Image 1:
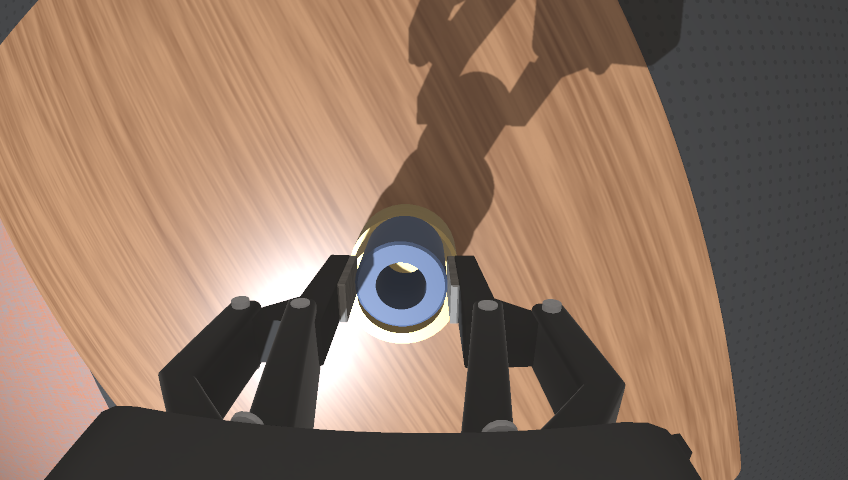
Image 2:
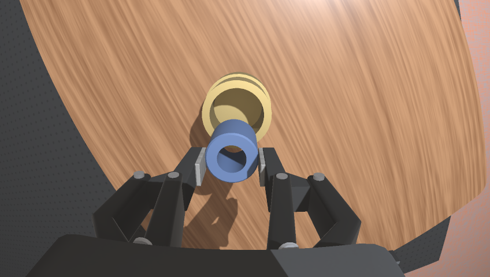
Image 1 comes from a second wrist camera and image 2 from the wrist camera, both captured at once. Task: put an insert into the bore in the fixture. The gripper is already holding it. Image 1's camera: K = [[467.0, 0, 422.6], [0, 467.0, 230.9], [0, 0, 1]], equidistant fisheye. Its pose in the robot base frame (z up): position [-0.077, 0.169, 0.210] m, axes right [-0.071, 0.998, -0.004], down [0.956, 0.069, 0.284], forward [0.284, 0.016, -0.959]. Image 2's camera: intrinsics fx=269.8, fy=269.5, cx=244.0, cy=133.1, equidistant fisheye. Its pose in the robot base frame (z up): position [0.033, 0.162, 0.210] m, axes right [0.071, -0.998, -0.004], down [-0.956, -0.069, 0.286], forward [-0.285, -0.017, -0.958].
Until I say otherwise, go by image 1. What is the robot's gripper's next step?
Move the insert 16.7 mm away from the viewer. Then slide it straight in.
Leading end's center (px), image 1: (405,253)
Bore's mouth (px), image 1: (400,294)
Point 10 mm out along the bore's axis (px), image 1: (399,306)
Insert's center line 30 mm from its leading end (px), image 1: (401,285)
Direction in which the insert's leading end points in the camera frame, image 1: [0.00, -0.29, 0.96]
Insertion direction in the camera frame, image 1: [0.00, -0.28, 0.96]
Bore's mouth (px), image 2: (236,115)
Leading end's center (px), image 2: (234,141)
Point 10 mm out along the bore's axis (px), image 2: (236,119)
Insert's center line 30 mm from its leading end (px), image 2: (231,158)
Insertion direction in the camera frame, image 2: [0.00, -0.29, 0.96]
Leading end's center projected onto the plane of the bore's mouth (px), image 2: (234,141)
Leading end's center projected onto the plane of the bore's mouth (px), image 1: (405,253)
